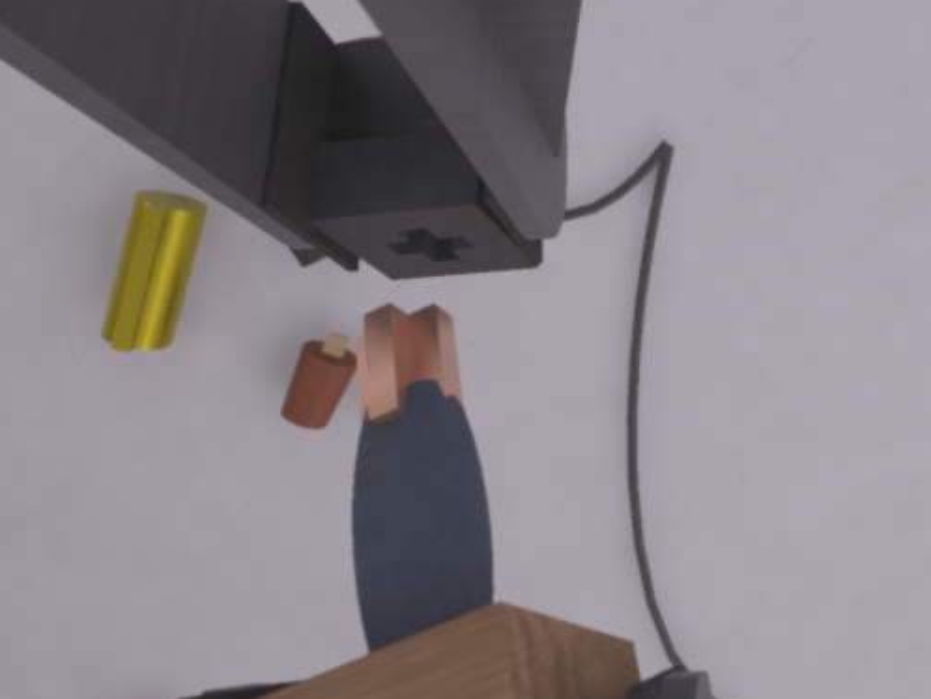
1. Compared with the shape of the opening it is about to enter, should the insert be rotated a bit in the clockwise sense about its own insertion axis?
Yes

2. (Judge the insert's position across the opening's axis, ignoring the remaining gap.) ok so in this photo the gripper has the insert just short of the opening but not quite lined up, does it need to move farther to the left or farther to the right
farther to the right

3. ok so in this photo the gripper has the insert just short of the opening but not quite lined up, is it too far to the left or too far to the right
too far to the left

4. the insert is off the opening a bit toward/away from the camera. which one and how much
toward, 10.9 mm

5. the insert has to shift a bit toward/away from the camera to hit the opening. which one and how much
away, 10.9 mm

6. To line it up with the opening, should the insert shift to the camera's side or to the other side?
the other side

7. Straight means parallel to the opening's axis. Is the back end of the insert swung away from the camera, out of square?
No

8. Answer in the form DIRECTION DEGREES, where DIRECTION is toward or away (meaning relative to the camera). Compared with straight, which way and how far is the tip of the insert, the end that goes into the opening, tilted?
away 16

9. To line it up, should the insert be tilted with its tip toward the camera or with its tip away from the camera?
Tilt it 16° with its tip toward the camera.

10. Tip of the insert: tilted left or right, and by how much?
Left by 10°

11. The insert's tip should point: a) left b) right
b

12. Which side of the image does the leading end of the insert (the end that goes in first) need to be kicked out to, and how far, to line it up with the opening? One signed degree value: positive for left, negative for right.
-10°
